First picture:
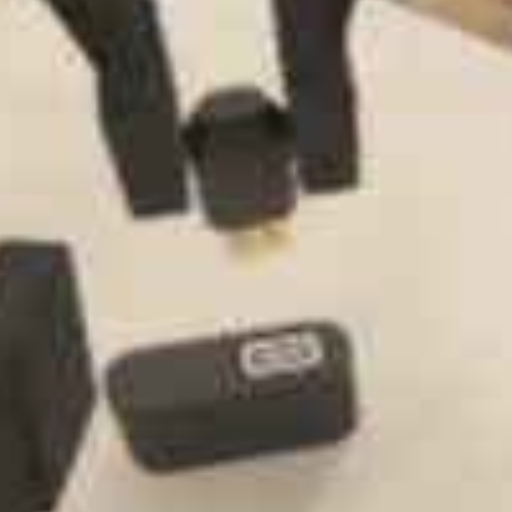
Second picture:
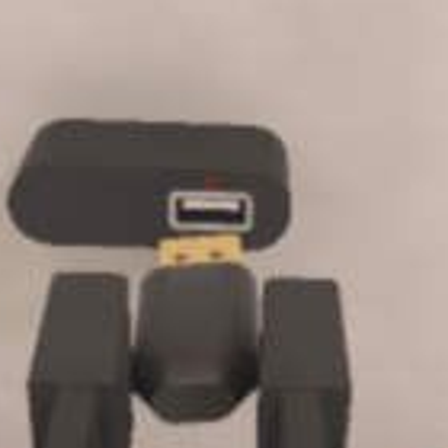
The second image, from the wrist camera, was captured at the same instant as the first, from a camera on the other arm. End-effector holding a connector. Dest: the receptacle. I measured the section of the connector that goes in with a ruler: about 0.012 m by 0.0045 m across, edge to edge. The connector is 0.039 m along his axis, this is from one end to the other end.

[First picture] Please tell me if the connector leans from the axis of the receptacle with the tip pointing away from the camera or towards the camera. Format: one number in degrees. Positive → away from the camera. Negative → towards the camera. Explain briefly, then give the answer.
Tip at (257,245)
30 mm back along its center line: (237,139)
If it were straight, that would be at (232,124)
The difference has a component of 14.2 px towards the camera
At about 4.21 px/mm, that's 14.2 / 4.21 = 3.4 mm
Its tail end leans asin(3.4 / 30) = 7° that way, so its tip points away from the camera
=> 7
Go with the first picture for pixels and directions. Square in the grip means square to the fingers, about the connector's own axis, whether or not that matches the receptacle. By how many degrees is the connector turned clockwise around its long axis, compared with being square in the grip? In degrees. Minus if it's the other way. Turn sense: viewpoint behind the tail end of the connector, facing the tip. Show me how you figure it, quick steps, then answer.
Across its tip, its midline runs from (225,253) to (288,237)
Square in the fingers, that would run from (224,250) to (289,241)
So it's rolled about 7° counterclockwise
=> -7
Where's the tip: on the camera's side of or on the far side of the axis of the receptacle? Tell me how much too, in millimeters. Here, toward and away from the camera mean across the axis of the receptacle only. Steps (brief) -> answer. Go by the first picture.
The first picture: tip at (257,245), receptacle at (281,354)
The second picture: tip at (201,249), receptacle at (210,211)
Let g be the gap along the axis, d the offset away from the first picture's camera, and s the offset to the right in the first picture
s ≈ -0.5 mm
In the first picture it looks 20.5 mm out along the axis: 0.6 g + 0.8 d = 20.5
In the second picture it looks 5.9 mm out along the axis: 0.38 g - 0.92 d - 0.09 s = 5.9
Solving: g = 27.5 mm, d = 5.0 mm
=> 5.0 mm to the far side
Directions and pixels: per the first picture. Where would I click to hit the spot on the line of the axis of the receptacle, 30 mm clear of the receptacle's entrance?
(261,256)
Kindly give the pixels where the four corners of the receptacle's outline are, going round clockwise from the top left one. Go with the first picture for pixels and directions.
(249,349), (310,339), (314,358), (251,369)
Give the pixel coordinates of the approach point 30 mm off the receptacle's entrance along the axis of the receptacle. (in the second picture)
(204,285)
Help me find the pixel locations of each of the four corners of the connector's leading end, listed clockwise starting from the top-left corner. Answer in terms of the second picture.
(160,239), (238,233), (241,258), (164,265)
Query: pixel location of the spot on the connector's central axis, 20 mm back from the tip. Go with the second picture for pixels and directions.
(197,321)
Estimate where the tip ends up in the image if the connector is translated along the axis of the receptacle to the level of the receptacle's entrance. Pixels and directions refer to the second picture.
(207,184)
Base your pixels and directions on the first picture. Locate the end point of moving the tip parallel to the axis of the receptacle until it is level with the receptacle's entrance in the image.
(275,335)
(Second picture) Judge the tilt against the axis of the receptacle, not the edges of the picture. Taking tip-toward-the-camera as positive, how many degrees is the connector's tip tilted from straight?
6 degrees
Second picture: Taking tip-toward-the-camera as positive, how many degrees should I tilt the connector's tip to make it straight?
-6 degrees
